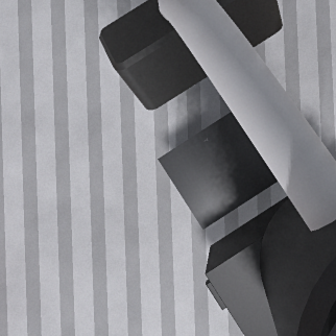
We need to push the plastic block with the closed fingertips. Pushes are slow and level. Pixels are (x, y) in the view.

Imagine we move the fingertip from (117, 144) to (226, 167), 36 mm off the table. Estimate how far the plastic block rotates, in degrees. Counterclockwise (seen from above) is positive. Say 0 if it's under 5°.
15
